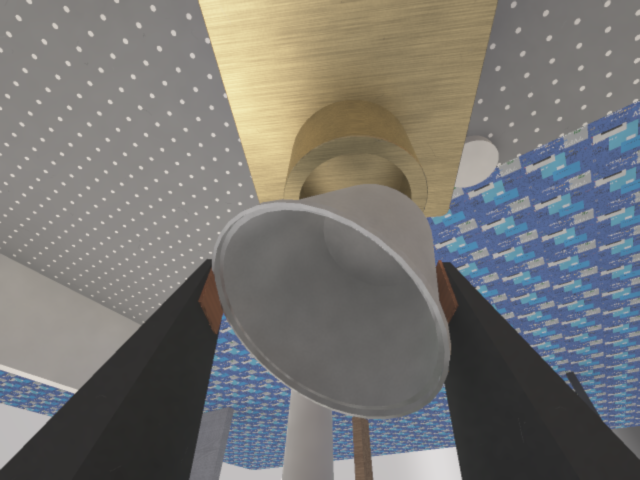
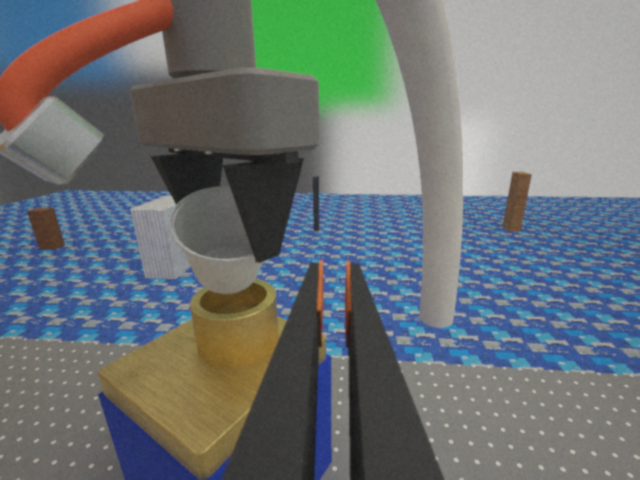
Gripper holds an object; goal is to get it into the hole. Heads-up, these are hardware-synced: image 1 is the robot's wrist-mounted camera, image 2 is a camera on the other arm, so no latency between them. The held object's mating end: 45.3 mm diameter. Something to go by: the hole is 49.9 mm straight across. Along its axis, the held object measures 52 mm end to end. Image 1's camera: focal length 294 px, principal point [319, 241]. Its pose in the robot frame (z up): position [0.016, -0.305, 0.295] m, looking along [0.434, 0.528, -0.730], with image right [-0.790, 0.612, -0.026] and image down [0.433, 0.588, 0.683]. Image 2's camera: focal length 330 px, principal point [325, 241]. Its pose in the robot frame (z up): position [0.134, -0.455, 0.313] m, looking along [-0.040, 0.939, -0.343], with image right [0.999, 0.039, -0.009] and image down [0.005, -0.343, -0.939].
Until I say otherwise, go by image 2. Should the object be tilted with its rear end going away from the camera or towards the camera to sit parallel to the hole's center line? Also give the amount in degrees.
Away, 29°

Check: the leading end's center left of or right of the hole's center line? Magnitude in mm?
Left, 2.1 mm

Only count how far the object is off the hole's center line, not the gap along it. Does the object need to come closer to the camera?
Yes.

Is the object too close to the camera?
No.

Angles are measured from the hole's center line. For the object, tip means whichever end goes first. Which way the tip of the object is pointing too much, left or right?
It points too much to the left.

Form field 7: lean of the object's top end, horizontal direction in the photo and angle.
Right, 3°
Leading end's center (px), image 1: [372, 239]
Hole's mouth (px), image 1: [354, 205]
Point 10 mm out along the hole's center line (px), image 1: [355, 219]
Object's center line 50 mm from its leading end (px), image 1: [313, 320]
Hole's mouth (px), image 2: [234, 296]
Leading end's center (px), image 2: [227, 268]
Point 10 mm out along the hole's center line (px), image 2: [232, 284]
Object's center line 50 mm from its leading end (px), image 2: [226, 221]
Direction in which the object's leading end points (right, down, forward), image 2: [-0.20, 0.67, 0.71]
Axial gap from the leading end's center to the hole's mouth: 20.9 mm
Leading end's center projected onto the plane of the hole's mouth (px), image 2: [230, 293]
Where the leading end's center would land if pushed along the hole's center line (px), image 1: [368, 207]

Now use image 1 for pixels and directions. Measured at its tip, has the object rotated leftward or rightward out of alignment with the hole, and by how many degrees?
Rightward, 23°
